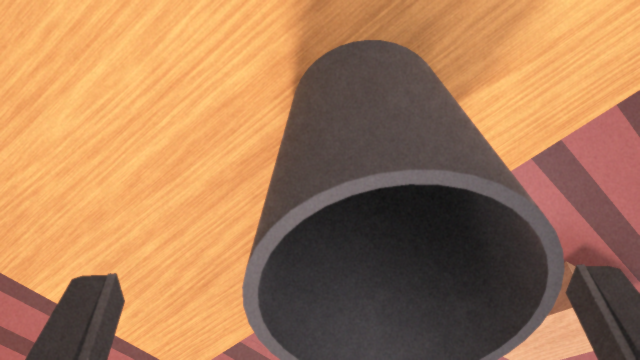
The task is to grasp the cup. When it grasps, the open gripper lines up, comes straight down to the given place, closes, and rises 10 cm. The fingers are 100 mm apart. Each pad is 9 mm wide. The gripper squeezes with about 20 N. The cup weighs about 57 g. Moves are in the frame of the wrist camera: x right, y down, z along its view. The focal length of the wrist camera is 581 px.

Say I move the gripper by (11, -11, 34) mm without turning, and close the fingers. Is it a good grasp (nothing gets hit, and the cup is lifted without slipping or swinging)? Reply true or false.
true

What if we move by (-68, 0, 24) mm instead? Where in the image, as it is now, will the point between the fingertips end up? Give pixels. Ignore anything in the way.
(87, 265)

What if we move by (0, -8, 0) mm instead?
(348, 246)

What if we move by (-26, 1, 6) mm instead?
(235, 282)

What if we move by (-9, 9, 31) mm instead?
(311, 296)
